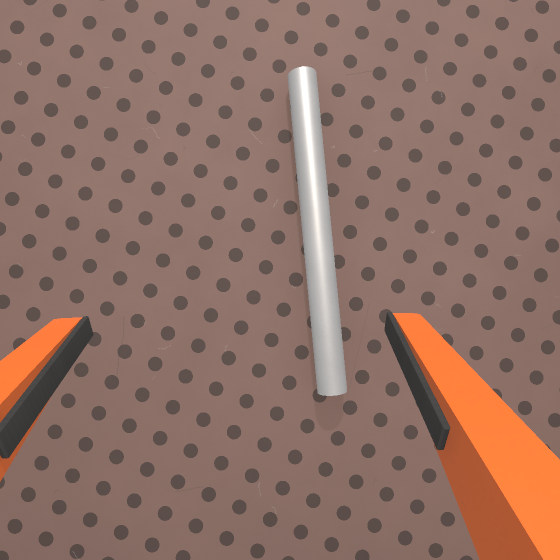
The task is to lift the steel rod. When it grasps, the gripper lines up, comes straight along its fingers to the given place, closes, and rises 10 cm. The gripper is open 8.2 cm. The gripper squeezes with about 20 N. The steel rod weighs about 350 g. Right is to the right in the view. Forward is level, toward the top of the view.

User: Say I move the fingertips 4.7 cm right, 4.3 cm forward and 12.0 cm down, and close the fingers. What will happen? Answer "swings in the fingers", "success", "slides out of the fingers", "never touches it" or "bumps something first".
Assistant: success

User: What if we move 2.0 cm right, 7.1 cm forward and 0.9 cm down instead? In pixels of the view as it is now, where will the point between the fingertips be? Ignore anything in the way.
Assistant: [306, 90]

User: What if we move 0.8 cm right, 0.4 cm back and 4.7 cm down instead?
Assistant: [269, 322]
